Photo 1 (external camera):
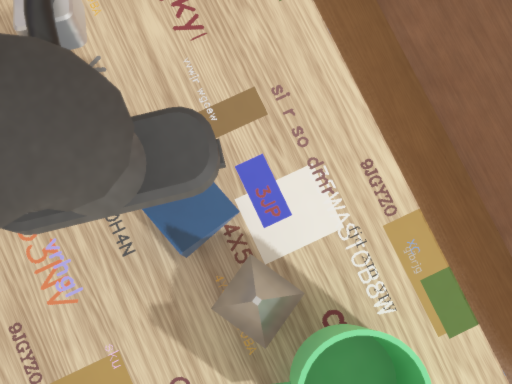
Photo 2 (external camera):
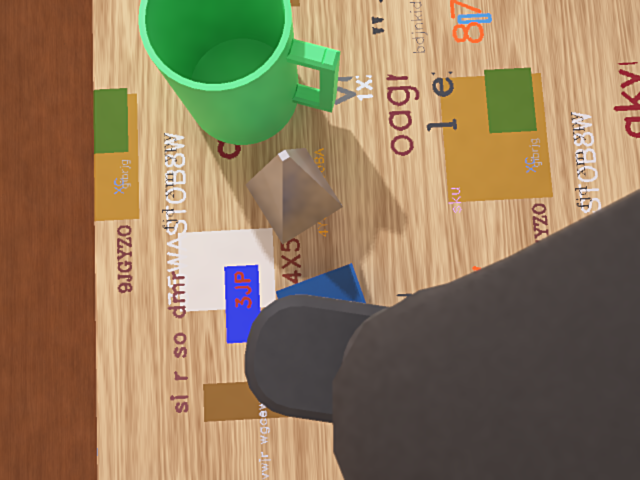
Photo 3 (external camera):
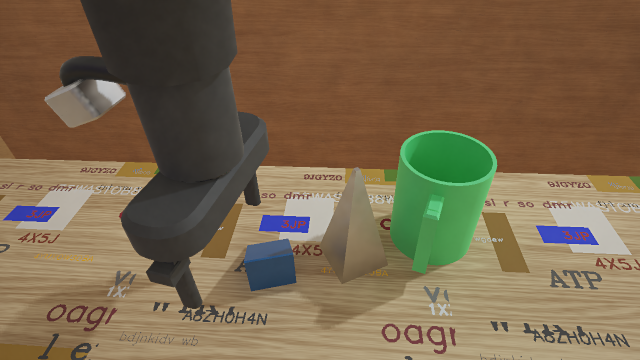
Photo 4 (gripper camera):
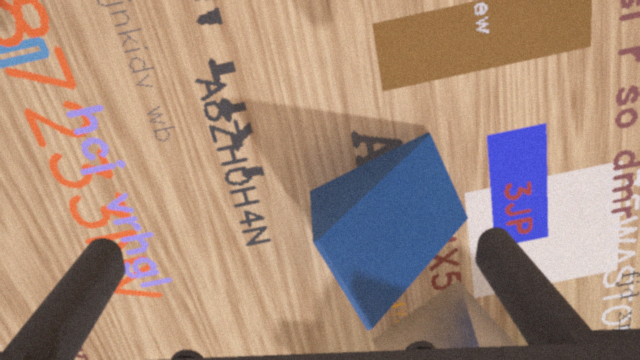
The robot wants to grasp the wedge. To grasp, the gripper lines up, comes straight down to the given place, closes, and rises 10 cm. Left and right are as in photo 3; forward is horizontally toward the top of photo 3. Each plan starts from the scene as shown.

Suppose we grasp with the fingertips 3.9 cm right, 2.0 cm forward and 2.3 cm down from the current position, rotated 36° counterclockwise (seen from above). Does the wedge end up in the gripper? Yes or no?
No

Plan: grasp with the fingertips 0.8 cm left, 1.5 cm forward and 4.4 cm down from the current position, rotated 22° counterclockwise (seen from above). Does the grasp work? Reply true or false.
false

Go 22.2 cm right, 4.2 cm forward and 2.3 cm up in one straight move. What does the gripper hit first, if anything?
The mug

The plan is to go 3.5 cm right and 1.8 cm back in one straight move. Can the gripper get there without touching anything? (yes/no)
yes
